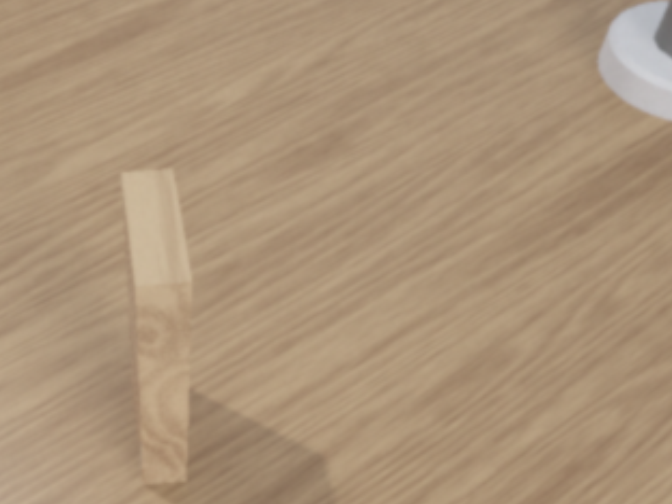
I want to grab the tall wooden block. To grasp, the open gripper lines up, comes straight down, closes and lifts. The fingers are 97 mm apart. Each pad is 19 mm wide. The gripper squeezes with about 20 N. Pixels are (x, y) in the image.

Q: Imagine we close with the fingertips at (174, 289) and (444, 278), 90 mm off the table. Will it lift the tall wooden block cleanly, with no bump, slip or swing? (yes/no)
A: no
